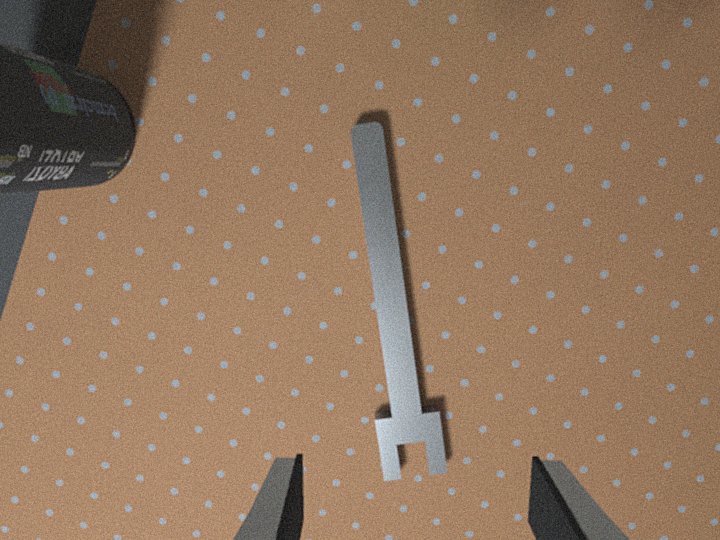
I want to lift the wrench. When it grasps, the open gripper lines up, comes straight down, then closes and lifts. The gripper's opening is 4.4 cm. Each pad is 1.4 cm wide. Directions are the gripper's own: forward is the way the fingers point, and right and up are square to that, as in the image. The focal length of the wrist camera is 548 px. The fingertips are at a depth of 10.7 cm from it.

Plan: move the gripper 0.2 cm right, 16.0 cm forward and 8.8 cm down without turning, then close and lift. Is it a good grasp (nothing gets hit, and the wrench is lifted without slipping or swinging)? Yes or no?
No
